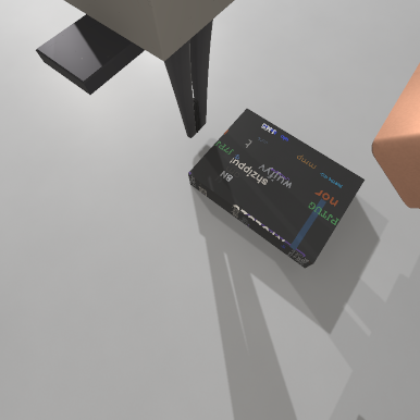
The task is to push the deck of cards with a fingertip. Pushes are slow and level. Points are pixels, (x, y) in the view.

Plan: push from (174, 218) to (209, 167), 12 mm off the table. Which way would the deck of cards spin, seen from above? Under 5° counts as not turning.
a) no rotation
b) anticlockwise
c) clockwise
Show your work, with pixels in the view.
In the view, it goes mostly up.
The center of mass is at (273, 182).
The push's line passes left of the center of mass.
Pushing up, left of the center of mass, turns it clockwise.
Answer: c
